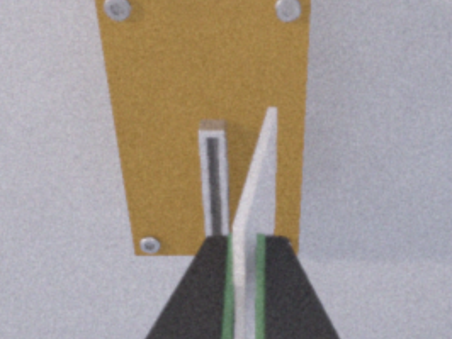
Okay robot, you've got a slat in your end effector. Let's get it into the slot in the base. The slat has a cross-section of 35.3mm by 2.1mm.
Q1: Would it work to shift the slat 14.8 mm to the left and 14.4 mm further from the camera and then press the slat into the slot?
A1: No. Swing the slat's rear end 8 degrees to the right and 2 degrees further from the camera, pivoting on its leading end. Then make that move, and slide it straight in.
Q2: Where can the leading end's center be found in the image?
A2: (271, 169)
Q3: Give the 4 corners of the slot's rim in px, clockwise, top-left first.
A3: (206, 138), (217, 138), (222, 243), (212, 243)
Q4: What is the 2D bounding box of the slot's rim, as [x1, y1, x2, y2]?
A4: [206, 138, 222, 243]
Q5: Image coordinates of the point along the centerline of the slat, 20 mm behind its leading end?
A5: (260, 214)
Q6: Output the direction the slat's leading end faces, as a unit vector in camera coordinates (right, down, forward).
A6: [0.13, -0.58, 0.80]
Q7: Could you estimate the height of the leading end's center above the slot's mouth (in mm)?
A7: 7.8 mm
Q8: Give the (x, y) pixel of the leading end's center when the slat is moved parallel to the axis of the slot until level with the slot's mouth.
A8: (271, 153)
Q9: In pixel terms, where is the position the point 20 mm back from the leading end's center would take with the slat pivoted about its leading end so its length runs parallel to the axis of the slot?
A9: (272, 217)
